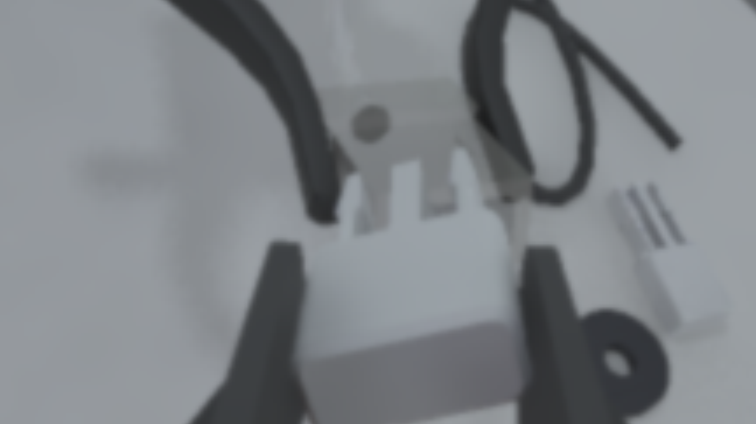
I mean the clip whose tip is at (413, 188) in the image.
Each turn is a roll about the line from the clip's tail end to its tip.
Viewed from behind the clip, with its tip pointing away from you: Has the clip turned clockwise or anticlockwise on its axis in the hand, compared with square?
anticlockwise

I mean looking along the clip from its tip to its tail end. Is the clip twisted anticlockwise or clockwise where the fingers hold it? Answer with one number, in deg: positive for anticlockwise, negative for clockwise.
-15
